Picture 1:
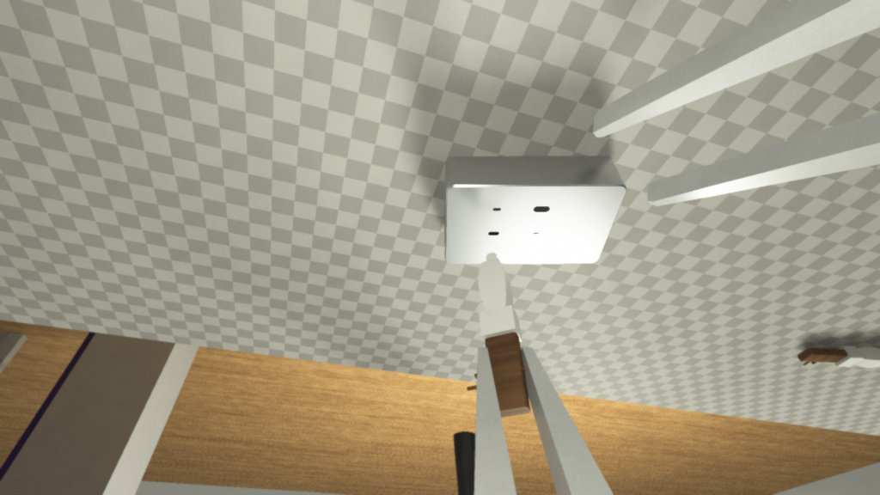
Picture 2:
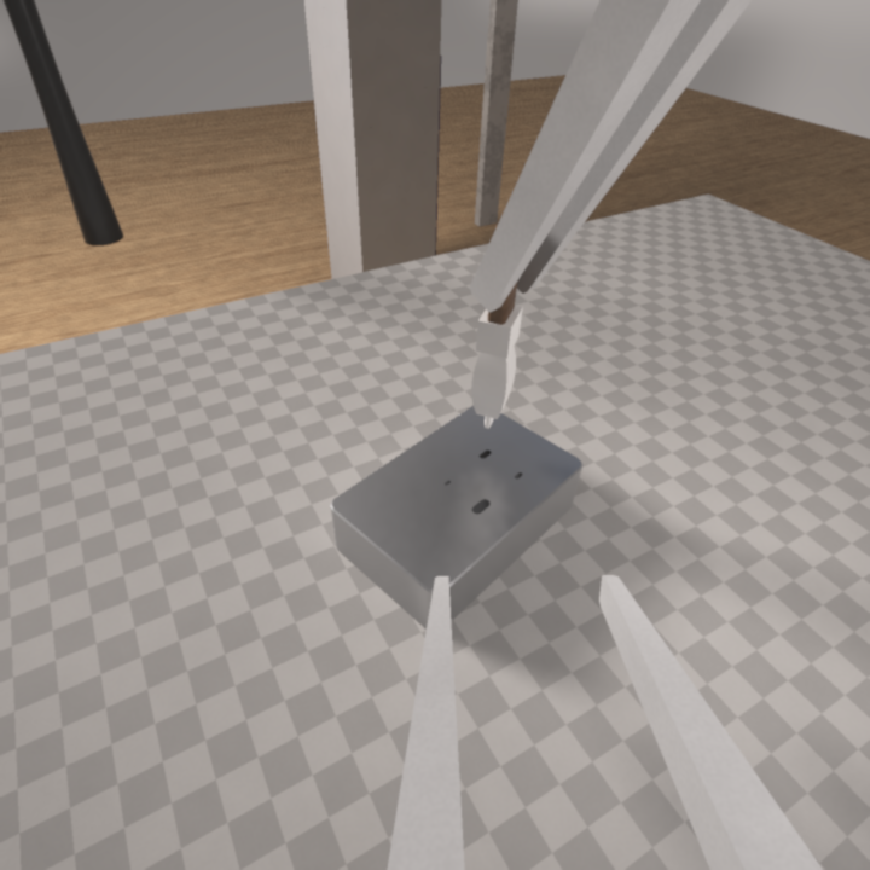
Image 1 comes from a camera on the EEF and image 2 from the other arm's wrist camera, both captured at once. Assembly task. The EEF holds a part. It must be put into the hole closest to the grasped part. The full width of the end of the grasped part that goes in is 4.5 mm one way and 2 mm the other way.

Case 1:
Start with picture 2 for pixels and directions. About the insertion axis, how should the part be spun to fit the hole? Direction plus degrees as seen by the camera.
CW 22.8°
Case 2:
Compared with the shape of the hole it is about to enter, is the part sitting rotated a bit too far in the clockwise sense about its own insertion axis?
No
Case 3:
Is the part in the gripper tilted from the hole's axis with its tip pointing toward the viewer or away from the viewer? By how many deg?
0.0°
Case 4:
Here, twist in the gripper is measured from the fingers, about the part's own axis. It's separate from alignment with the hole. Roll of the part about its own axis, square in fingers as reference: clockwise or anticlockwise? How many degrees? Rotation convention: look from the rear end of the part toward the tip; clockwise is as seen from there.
Anticlockwise, 22.8°
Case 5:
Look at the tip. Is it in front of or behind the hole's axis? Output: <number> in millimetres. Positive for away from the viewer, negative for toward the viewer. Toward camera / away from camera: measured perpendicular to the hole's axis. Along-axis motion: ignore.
2.4
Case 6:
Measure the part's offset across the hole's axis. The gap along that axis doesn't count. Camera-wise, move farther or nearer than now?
Nearer
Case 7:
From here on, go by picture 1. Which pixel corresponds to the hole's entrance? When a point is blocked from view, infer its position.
(493, 233)
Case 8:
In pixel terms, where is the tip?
(491, 253)
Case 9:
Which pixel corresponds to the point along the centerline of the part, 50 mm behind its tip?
(505, 370)
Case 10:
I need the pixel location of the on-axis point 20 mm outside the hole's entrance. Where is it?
(498, 270)
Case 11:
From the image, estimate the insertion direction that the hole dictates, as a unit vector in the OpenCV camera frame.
[-0.01, -0.72, 0.69]
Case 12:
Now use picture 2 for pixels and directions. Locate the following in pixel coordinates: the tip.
(488, 425)
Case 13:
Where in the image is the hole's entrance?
(485, 454)
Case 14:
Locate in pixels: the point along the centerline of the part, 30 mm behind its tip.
(497, 341)
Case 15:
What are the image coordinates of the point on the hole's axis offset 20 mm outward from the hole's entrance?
(491, 404)
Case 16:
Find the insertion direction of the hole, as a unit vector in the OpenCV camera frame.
[-0.02, 0.75, 0.67]
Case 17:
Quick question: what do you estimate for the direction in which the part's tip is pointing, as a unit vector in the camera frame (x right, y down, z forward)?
[-0.02, 0.75, 0.67]
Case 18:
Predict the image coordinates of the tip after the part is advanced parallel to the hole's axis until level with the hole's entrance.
(485, 449)
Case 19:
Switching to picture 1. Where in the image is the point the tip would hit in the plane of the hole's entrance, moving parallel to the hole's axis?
(488, 235)
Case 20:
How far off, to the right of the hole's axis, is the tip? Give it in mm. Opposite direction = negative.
-2.1
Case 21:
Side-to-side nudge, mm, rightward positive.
2.1 mm
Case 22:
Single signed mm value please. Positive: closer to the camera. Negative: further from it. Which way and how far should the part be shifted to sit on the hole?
1.0
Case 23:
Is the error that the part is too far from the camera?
Yes
